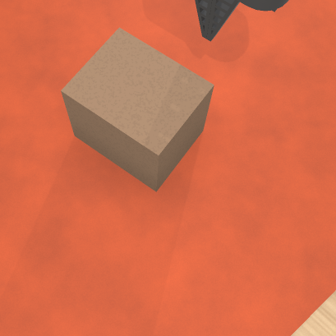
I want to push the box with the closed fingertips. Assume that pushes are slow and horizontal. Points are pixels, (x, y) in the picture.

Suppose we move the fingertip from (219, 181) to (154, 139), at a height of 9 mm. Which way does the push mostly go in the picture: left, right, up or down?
left

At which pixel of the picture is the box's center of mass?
(138, 112)

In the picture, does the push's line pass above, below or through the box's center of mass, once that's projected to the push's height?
Through it

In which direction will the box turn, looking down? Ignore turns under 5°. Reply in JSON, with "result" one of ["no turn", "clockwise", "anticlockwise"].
{"result": "no turn"}
